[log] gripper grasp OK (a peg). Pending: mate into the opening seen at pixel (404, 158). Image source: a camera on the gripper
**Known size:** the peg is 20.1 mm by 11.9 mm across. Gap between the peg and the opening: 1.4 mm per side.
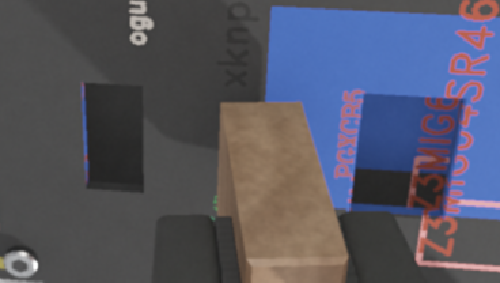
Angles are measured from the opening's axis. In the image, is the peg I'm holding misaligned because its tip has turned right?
No

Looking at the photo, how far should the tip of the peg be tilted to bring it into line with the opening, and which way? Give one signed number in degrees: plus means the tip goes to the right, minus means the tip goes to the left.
7.4°

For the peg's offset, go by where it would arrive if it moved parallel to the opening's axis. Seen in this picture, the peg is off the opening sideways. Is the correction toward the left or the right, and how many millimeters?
Toward the right, 22.2 mm

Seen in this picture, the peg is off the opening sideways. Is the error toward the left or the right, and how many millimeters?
Toward the left, 22.2 mm

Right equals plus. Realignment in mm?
22.2 mm

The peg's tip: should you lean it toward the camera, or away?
away

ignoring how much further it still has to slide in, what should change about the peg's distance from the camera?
make it farther
